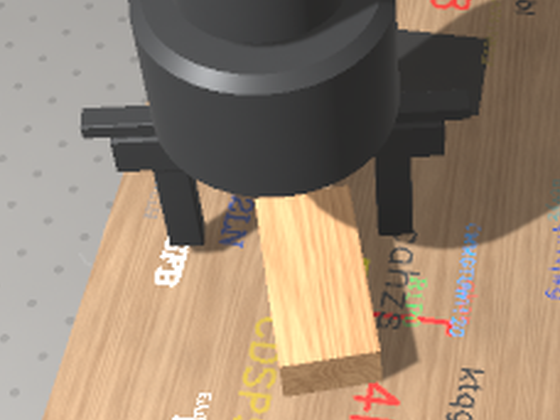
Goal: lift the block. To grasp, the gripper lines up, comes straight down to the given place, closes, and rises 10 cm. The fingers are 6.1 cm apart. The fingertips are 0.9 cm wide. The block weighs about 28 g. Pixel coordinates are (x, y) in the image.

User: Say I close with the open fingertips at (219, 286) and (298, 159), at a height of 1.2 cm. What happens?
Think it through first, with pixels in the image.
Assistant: Way in: clear.
The fingers overlap it by 0.8 cm from their tips.
They meet a corner or a slope.
That's too steep for friction to hold.
Answer: It slips out as the fingers close.
